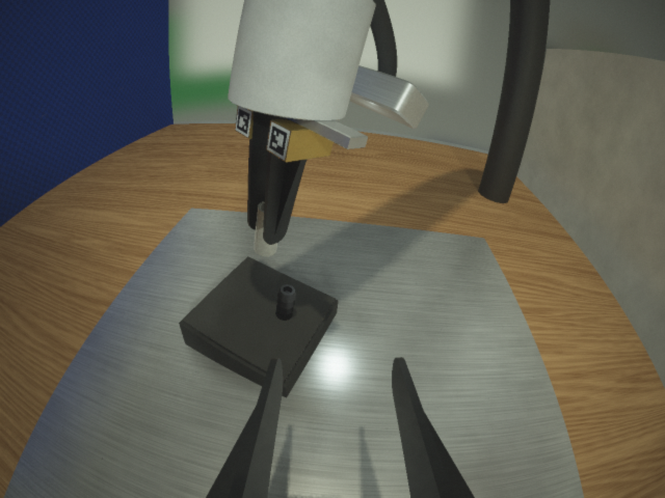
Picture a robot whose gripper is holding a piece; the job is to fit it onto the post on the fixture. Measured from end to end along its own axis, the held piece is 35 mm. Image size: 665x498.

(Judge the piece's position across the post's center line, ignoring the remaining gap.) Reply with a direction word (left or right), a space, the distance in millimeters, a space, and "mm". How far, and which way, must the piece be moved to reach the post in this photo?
right 18.8 mm
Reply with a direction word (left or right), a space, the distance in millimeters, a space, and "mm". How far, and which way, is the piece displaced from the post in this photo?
left 18.8 mm
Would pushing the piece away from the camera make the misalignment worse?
Yes
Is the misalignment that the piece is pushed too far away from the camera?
Yes
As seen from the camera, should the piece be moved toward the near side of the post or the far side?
near
